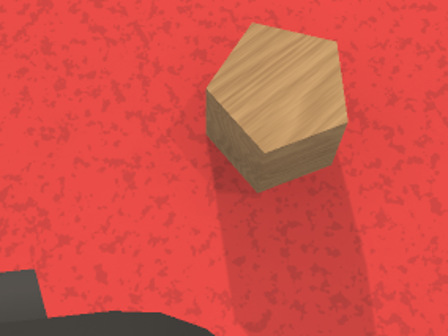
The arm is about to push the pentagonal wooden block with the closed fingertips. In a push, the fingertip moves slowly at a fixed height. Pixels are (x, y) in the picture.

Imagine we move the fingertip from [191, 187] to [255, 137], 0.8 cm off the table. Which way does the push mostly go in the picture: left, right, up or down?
right

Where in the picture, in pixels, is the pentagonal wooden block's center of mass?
[276, 108]

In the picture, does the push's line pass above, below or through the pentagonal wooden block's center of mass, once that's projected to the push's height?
Through it

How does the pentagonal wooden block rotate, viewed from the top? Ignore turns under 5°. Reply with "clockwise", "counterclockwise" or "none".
none
